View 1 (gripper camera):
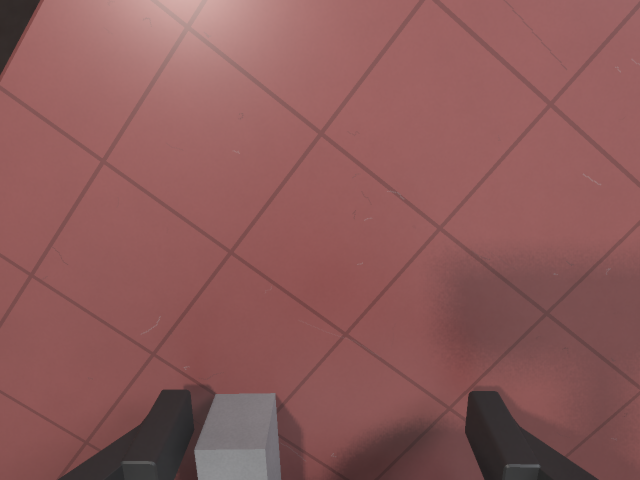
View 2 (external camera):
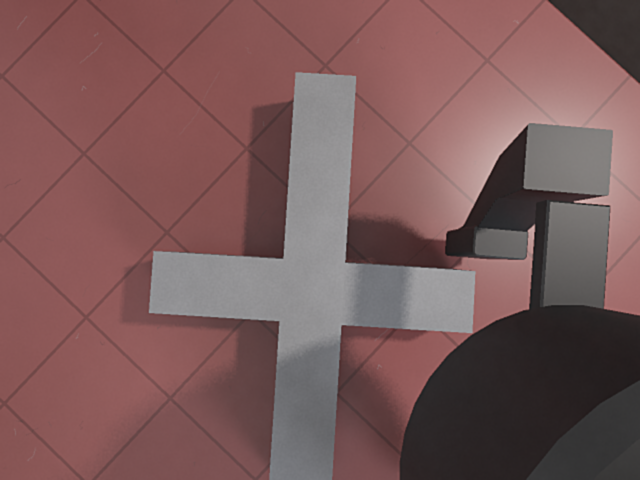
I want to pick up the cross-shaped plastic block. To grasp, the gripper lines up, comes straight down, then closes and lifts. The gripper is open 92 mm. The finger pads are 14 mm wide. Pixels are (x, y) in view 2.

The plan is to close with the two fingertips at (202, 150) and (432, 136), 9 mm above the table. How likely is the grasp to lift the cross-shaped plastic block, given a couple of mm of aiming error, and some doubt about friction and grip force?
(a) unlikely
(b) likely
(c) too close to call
b
